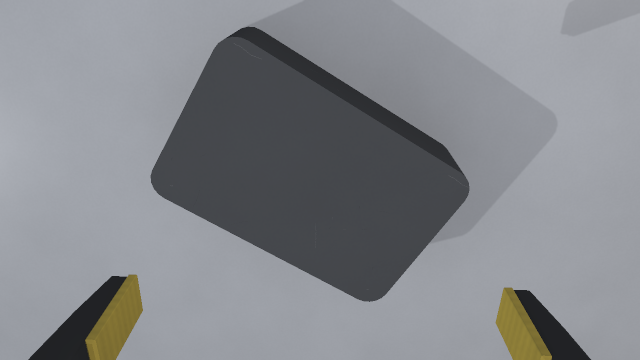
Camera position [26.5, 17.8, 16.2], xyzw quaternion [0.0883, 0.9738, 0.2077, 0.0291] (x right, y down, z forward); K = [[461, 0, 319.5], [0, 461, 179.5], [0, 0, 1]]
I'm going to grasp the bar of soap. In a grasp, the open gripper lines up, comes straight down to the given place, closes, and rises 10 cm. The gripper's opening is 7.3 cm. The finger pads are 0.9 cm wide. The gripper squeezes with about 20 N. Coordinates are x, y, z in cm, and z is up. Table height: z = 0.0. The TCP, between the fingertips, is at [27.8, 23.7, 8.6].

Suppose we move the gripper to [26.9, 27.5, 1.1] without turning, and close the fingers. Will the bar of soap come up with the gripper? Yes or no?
No

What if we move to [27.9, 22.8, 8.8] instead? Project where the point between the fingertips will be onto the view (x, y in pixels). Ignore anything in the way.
[303, 266]
